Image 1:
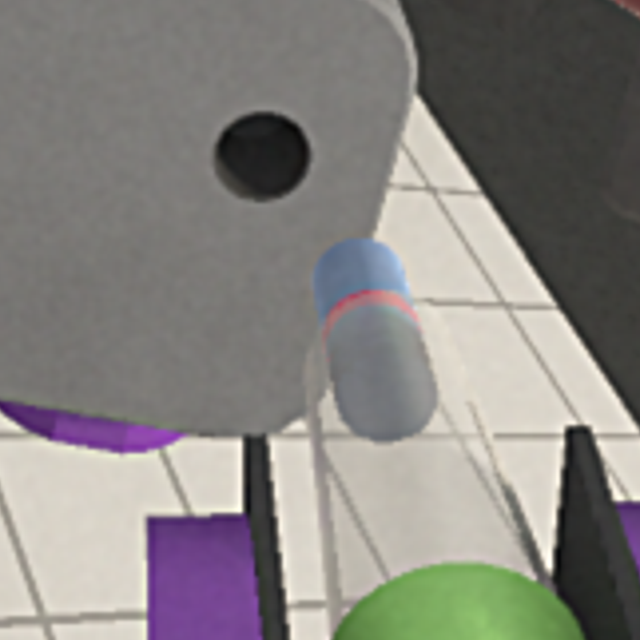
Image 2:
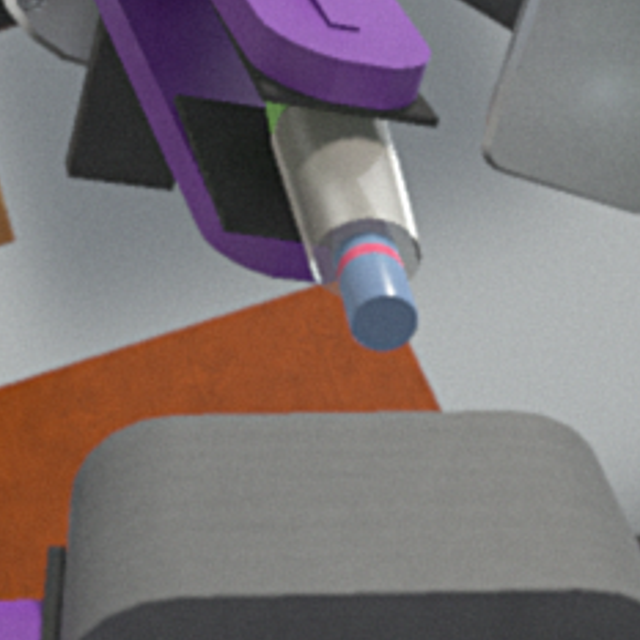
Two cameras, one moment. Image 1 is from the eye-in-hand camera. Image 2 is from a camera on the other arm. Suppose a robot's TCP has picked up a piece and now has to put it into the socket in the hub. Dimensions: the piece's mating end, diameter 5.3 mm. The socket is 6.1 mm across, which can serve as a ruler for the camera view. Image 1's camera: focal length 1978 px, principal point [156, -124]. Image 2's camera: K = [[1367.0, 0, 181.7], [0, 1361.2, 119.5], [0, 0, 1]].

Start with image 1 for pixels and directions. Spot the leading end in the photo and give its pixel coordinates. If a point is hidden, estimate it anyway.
[357, 277]
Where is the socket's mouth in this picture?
[261, 157]
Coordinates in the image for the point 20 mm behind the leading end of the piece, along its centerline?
[408, 484]
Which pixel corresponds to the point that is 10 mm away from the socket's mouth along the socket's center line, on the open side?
[274, 228]
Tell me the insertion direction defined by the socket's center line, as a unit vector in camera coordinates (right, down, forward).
[-0.02, -0.30, 0.95]
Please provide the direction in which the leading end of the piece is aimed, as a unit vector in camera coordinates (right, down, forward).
[-0.02, -0.30, 0.95]
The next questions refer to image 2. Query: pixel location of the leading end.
[384, 323]
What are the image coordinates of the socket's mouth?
[401, 516]
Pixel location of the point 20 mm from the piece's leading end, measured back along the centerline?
[348, 200]
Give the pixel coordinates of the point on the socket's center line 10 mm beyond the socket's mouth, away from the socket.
[377, 423]
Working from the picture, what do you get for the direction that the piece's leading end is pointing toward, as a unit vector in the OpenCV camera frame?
[0.03, 0.42, -0.91]
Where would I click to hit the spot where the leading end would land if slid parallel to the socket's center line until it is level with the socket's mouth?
[427, 467]
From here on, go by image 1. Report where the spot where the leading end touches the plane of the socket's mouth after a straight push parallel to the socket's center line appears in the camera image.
[326, 149]
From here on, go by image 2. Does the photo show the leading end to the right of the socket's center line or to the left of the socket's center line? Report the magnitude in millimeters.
2.4 mm right
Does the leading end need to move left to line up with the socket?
Yes
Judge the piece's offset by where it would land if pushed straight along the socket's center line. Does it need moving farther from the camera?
Yes.
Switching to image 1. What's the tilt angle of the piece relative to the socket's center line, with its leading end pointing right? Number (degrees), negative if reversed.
0
